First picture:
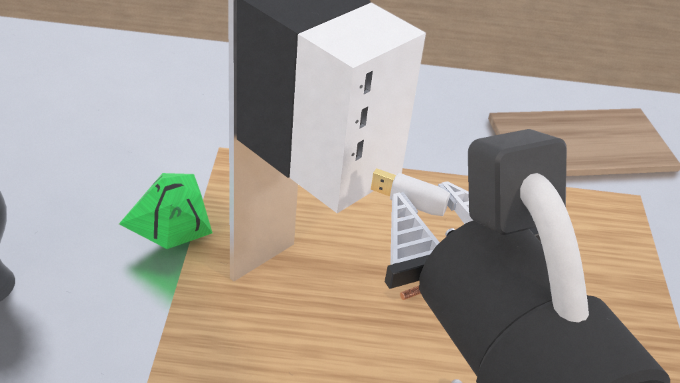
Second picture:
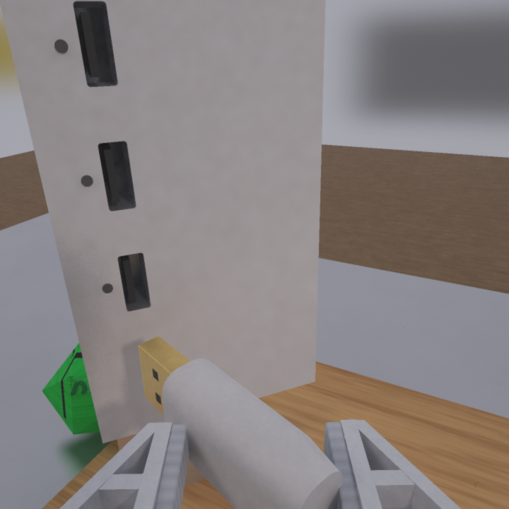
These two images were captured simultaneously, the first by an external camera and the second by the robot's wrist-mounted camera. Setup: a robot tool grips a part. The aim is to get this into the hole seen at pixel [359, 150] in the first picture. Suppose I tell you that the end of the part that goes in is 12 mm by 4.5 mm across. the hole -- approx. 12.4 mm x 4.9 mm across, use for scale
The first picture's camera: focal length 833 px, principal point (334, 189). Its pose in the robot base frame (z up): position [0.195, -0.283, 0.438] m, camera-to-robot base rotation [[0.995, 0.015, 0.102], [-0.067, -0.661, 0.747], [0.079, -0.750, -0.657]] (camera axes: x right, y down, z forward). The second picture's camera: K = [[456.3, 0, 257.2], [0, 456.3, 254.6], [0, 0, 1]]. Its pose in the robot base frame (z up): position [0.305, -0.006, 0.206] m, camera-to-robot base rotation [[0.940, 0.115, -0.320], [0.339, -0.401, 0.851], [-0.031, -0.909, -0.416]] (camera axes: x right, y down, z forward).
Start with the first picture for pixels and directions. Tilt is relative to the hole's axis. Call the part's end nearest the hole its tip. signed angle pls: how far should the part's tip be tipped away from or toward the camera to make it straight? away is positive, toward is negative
+16°
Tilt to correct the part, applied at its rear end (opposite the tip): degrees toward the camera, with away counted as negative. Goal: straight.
16°
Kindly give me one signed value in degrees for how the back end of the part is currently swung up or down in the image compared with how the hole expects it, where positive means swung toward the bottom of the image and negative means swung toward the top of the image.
-15°
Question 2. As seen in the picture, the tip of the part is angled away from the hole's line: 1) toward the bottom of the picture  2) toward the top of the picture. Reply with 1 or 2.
1
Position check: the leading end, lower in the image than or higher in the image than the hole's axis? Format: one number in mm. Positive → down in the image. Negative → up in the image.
8.4
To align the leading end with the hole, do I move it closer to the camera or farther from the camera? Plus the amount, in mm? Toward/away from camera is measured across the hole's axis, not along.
closer, 8.7 mm
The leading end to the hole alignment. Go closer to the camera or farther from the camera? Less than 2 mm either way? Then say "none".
closer
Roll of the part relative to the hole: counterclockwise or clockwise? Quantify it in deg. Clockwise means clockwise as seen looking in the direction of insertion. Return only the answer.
clockwise, 1 degree
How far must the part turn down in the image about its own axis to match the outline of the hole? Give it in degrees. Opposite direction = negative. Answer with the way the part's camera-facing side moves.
1
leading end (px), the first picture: (373, 178)
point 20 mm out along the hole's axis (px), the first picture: (387, 169)
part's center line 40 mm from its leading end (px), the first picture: (443, 203)
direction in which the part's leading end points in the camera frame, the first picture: [-0.91, -0.33, 0.25]
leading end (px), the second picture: (151, 366)
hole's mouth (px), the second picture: (134, 282)
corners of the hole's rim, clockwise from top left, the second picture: (117, 256), (143, 252), (151, 306), (126, 312)
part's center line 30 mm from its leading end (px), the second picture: (258, 462)
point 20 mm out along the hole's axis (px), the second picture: (150, 335)
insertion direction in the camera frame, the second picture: [-0.36, -0.38, 0.85]
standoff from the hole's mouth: 11.9 mm
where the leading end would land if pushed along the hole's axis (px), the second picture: (142, 333)
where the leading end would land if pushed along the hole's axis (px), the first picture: (357, 167)
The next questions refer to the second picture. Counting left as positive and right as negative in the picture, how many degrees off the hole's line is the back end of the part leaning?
-21°
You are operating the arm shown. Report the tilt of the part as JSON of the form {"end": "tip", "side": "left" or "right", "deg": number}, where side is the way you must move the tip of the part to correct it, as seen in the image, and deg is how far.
{"end": "tip", "side": "right", "deg": 21}
